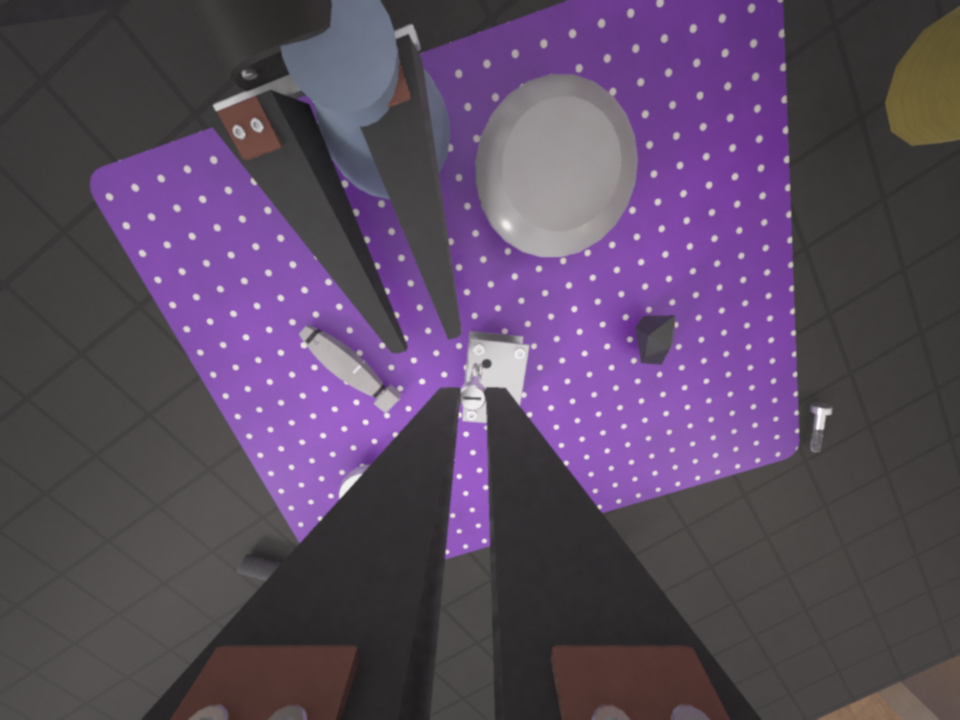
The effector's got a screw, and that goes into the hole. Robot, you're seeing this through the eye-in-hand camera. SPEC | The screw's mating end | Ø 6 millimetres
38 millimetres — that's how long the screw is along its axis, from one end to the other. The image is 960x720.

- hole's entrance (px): x=486, y=363
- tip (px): x=477, y=367
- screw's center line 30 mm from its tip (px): x=473, y=390
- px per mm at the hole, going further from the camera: 1.6
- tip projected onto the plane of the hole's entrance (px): x=475, y=353
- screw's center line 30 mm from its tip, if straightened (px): x=480, y=388
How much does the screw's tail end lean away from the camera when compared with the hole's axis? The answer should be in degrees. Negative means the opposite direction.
1
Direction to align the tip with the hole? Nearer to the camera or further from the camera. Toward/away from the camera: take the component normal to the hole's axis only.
further
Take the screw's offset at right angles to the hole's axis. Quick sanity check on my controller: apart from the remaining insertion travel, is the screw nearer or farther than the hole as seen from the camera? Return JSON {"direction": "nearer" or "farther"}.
{"direction": "nearer"}
